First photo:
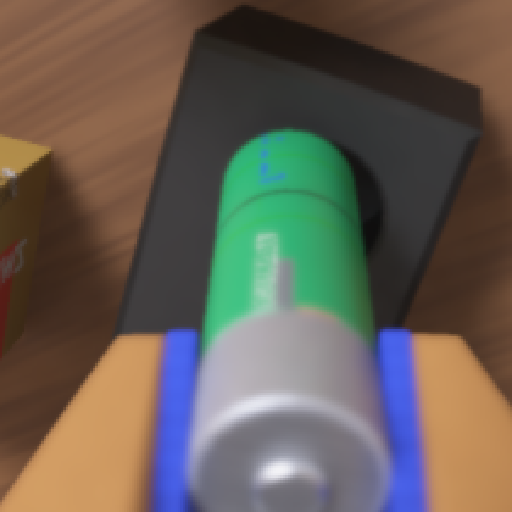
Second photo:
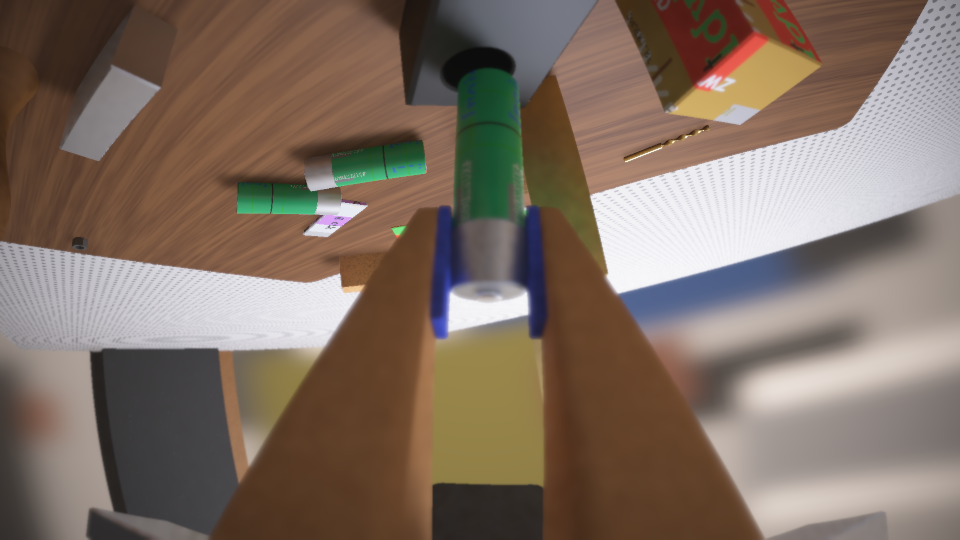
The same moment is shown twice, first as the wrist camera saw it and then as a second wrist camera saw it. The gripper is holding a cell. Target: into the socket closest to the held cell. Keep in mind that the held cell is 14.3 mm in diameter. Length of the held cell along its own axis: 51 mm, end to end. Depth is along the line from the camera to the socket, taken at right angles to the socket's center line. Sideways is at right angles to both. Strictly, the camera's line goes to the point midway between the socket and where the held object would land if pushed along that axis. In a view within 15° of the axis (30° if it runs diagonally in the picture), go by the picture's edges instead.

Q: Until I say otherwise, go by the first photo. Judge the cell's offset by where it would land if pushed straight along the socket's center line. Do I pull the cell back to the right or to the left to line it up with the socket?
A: right

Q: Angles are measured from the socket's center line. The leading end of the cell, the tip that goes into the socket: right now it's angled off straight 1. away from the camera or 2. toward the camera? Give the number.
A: 2

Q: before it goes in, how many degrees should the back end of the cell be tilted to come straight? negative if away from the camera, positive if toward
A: +2°

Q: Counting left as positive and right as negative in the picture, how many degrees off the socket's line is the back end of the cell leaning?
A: -12°

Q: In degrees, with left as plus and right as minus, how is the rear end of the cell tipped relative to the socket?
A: -12°

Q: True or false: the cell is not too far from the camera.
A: True
